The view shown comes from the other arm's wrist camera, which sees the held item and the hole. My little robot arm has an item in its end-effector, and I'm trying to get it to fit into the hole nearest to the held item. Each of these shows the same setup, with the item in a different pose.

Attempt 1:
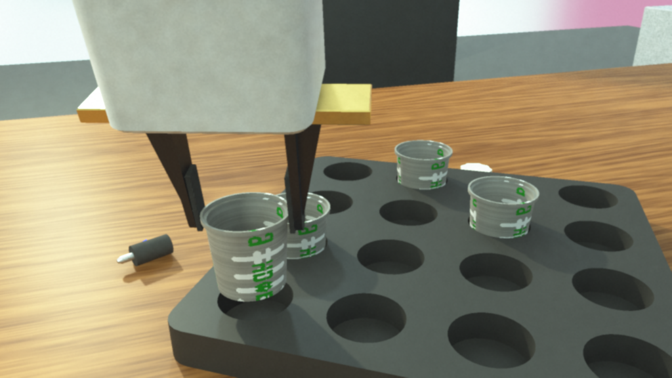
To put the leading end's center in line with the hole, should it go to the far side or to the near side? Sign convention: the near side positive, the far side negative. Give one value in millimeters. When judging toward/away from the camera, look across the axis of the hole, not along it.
-1.9
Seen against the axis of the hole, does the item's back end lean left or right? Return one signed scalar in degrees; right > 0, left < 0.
0
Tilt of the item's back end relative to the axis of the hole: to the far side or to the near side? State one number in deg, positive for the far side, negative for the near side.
0
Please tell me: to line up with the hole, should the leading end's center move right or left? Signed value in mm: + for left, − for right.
-0.9
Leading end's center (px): [252, 281]
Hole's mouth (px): [255, 296]
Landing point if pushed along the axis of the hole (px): [253, 299]

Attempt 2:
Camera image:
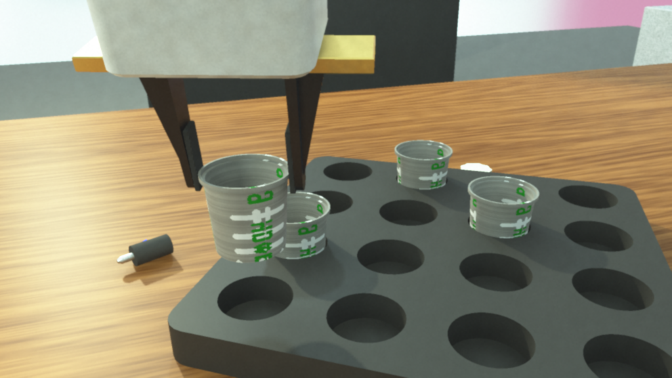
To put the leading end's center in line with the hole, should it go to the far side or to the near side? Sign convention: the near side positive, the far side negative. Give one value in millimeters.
0.0
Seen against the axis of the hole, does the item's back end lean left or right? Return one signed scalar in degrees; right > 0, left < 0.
0
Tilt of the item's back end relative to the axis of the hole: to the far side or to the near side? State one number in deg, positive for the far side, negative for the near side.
0
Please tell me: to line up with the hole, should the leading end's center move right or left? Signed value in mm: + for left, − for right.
0.0
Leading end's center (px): [251, 244]
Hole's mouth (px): [255, 296]
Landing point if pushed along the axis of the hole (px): [255, 296]

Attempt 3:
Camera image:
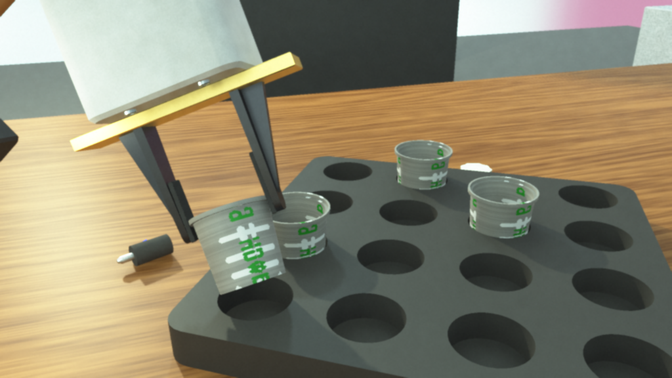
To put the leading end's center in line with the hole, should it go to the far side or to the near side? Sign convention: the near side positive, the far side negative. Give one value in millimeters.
-2.3
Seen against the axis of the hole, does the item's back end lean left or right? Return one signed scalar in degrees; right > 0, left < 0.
-13
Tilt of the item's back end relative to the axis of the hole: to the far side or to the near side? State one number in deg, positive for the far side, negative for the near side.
33
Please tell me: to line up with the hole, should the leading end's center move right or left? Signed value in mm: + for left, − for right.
-0.5
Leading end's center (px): [253, 283]
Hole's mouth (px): [255, 296]
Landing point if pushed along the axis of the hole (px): [254, 299]
